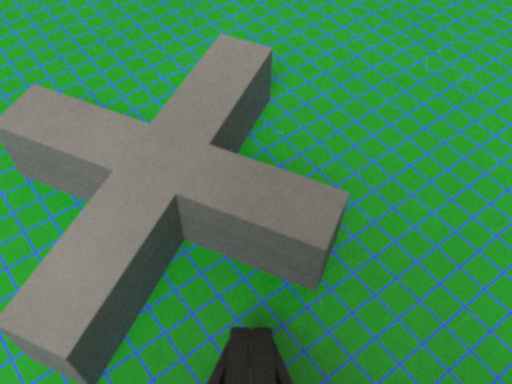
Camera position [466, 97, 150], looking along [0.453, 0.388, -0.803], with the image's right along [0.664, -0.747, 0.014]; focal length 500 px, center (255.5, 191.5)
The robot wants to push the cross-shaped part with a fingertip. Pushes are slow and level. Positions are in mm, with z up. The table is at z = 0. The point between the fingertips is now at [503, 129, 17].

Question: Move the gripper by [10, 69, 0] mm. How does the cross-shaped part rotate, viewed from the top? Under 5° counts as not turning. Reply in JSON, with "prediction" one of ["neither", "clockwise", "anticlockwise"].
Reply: {"prediction": "clockwise"}

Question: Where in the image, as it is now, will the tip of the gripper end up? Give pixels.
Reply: [117, 183]
